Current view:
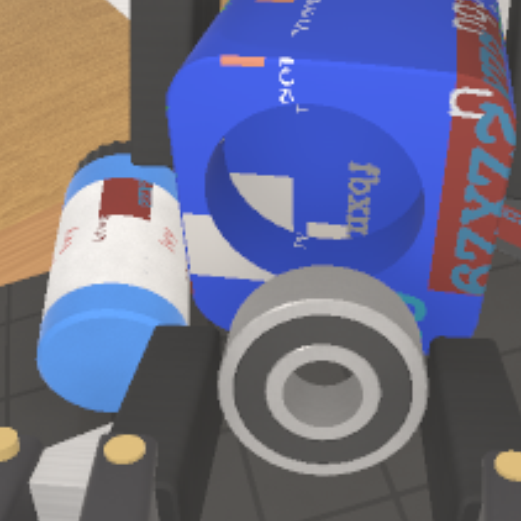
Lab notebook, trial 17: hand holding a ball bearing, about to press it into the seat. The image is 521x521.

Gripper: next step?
Tilt the ball bearing's back end 4° to the left and 18° further from the camera, pivoting on its leading end. Move the ball bearing 6.3 mm to the left and 24.3 mm nearer to the camera. Then slide it straight in.
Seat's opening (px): [312, 202]
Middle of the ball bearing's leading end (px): [324, 354]
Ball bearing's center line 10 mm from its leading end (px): [322, 390]
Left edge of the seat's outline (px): [204, 180]
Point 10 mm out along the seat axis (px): [300, 248]
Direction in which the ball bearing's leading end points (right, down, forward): [0.02, -0.54, 0.84]
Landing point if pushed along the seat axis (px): [328, 332]
